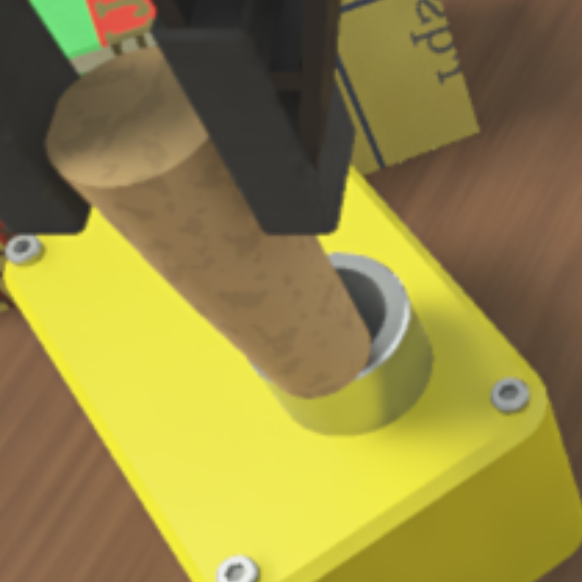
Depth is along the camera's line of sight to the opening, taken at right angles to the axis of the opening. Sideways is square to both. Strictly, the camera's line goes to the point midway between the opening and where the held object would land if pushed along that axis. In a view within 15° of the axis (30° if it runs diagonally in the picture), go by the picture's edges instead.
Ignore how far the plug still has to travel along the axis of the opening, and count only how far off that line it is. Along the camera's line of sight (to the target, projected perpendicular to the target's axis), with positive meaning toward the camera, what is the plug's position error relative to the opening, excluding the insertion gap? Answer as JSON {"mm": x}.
{"mm": 6.5}

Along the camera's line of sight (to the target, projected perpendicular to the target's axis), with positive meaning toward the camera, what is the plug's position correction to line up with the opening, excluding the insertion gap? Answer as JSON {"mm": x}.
{"mm": -6.5}

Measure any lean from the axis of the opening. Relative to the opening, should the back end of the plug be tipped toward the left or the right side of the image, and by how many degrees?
Toward the right side, 3.7 degrees

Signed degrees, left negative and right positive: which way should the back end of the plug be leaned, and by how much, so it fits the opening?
+3.7°
